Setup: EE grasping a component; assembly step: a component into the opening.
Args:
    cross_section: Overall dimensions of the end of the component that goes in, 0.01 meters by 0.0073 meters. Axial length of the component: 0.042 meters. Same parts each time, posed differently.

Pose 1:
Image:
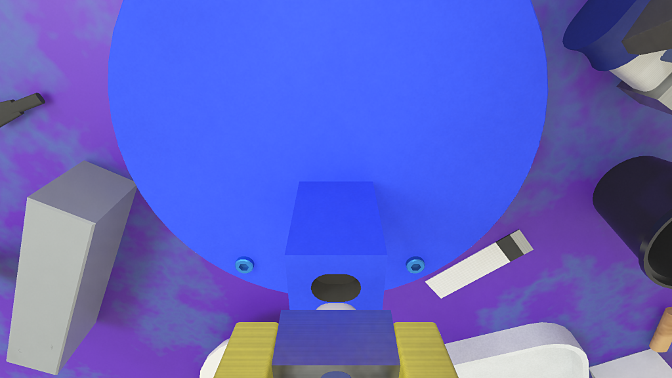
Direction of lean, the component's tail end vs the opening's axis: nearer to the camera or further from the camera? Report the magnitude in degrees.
0°
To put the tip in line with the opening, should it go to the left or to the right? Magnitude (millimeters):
0.0 mm
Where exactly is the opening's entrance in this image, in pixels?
(336, 288)
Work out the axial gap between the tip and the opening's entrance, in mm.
7.2 mm

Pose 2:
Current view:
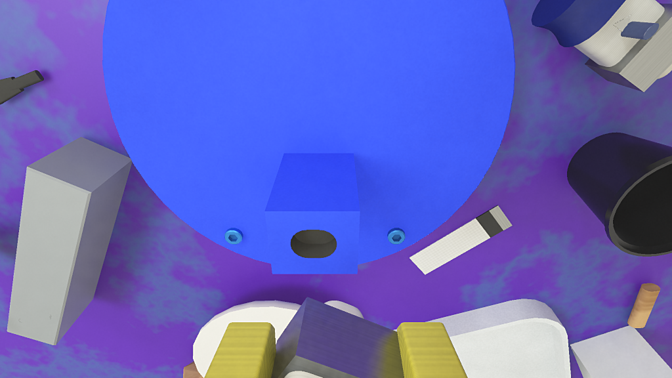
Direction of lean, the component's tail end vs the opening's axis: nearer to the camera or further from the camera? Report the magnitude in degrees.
Further, 4°
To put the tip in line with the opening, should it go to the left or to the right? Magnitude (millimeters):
Left, 6.7 mm
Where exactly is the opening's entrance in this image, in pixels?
(313, 244)
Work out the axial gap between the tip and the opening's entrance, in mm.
16.9 mm

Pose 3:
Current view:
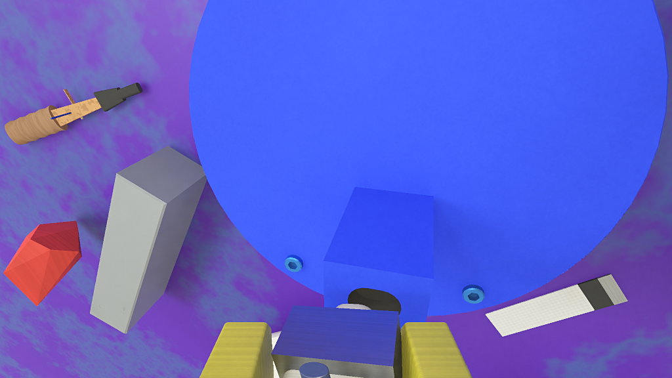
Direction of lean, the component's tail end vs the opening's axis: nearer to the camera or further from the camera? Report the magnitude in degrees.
Nearer, 1°
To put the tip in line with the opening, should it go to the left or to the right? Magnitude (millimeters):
Right, 3.3 mm
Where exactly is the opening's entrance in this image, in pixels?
(373, 304)
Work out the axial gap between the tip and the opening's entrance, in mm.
2.7 mm
